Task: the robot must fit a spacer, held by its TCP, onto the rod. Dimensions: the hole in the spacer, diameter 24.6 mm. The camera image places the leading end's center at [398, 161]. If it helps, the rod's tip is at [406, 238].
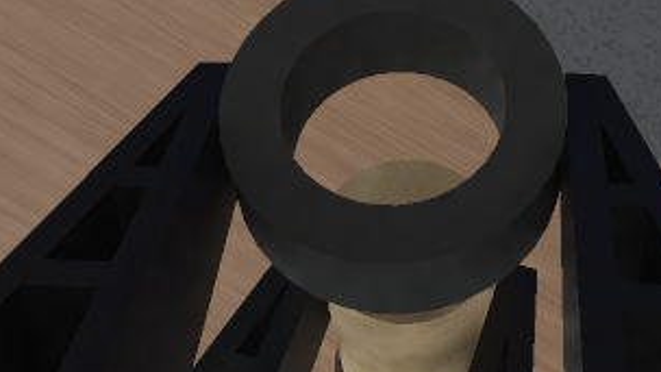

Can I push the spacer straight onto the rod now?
Yes. It's lined up and straight, so slide it straight on.
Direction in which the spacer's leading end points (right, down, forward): [0.04, 0.57, 0.82]
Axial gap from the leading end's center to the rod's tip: 21 mm
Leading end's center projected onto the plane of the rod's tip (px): [406, 240]
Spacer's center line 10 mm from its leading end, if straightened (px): [394, 117]
